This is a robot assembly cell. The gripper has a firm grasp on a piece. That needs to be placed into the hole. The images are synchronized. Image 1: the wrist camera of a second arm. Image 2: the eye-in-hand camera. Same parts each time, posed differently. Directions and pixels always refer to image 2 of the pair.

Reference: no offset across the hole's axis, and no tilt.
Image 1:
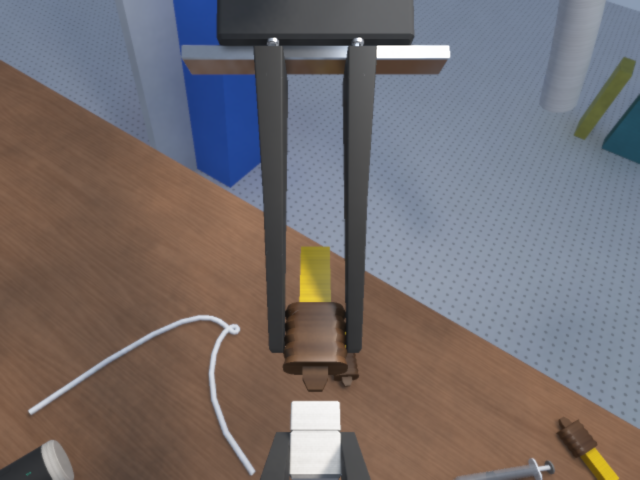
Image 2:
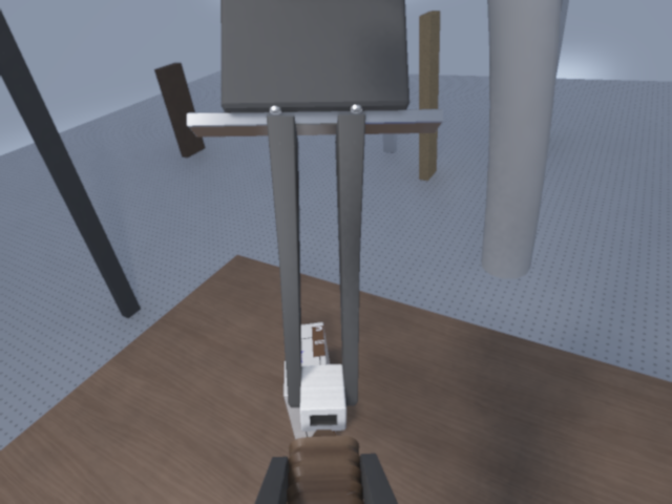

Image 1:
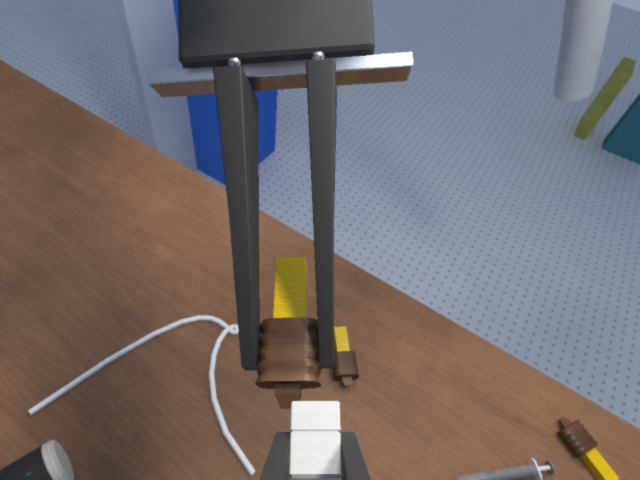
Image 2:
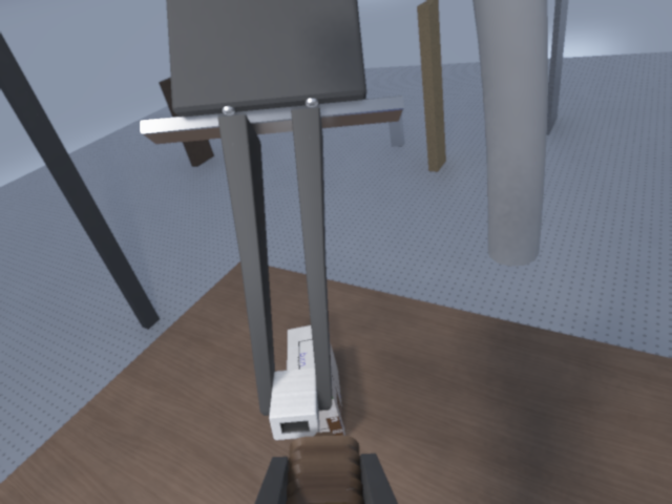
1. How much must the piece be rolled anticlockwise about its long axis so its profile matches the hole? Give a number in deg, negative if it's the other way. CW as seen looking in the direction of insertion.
4
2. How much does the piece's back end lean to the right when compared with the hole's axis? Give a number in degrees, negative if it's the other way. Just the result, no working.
-1
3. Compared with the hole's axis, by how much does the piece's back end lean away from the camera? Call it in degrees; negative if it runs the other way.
-5

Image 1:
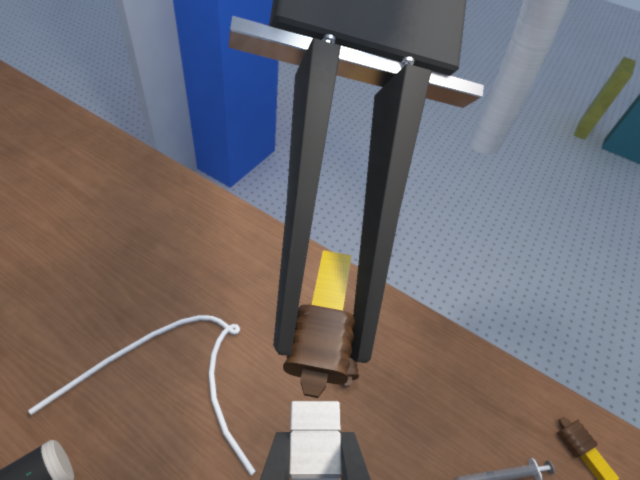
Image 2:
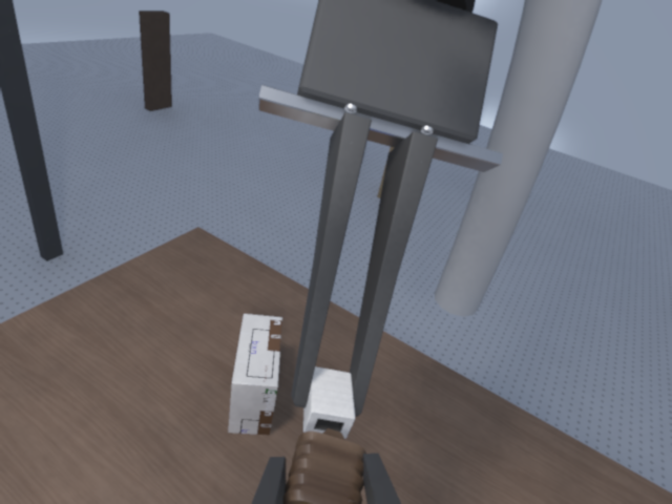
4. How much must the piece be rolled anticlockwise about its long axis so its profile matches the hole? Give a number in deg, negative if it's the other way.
-2
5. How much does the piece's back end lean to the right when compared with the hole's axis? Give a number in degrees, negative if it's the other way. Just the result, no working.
-10
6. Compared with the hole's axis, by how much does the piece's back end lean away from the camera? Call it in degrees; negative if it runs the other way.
-2

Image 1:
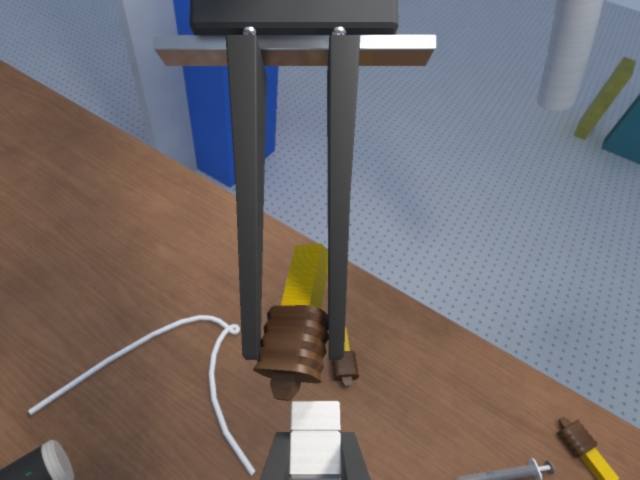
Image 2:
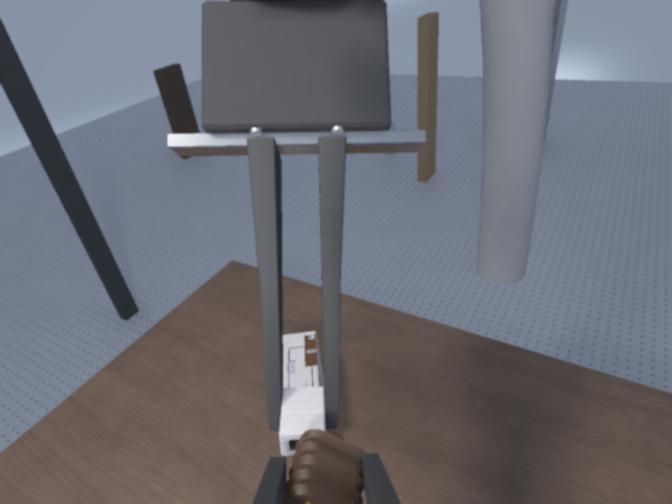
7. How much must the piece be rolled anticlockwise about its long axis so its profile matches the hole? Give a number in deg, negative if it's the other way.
26
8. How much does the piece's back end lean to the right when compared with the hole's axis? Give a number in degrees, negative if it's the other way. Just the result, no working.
-10
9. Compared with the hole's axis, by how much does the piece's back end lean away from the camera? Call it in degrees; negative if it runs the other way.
-5

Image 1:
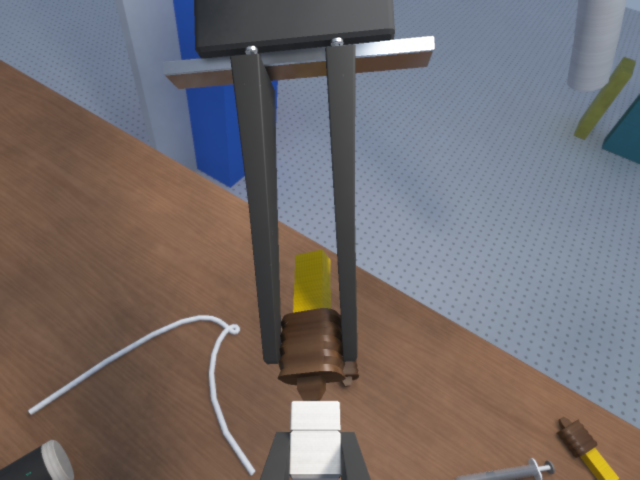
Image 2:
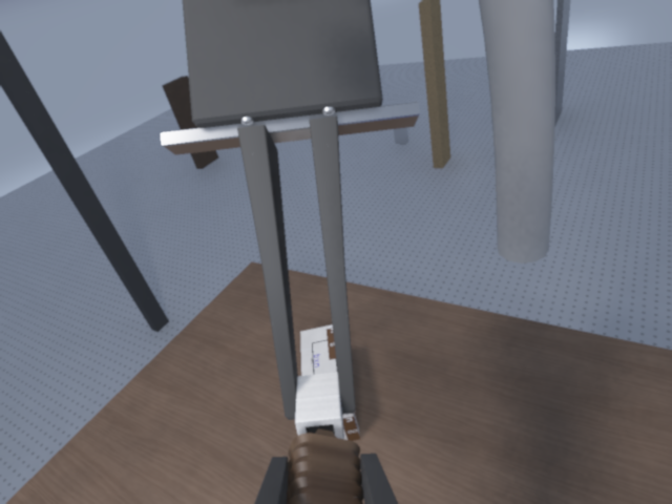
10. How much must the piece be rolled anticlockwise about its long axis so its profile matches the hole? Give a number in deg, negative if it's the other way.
23
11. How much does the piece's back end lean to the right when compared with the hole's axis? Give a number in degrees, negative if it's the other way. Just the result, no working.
-1
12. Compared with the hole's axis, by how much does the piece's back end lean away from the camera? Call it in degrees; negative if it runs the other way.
-2

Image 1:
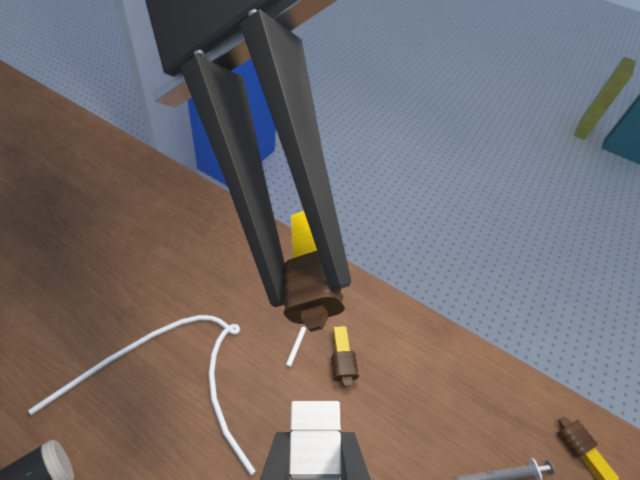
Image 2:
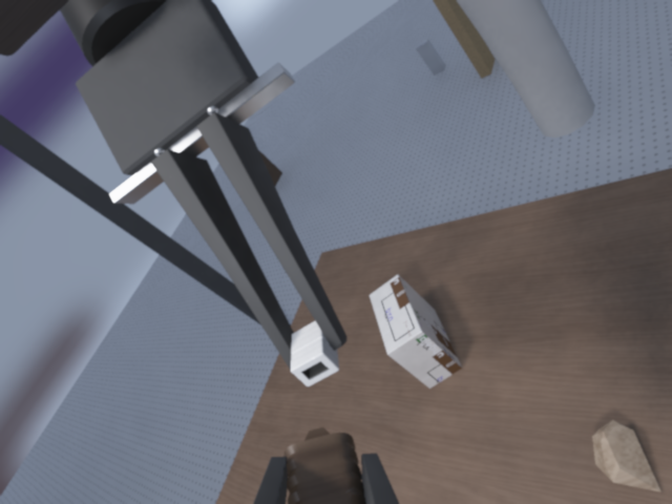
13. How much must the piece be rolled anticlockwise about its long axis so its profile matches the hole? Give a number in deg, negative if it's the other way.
24
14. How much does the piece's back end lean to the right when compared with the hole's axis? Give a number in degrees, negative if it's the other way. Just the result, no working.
6
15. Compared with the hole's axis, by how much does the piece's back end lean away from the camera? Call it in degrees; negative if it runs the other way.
2
